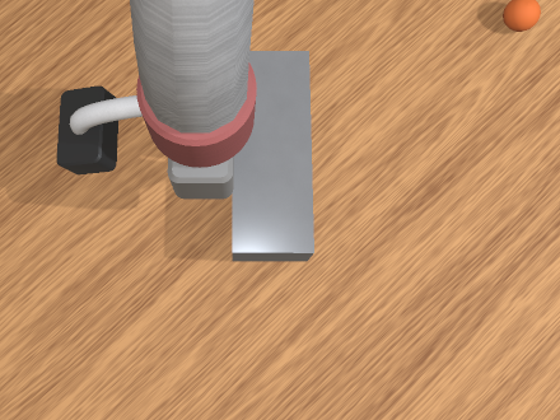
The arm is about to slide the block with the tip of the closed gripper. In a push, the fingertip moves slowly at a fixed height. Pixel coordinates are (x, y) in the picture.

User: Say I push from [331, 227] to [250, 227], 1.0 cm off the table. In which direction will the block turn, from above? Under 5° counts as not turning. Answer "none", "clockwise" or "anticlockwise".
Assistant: clockwise

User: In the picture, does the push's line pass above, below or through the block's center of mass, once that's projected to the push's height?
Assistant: Below it

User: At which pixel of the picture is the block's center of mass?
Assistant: [270, 157]
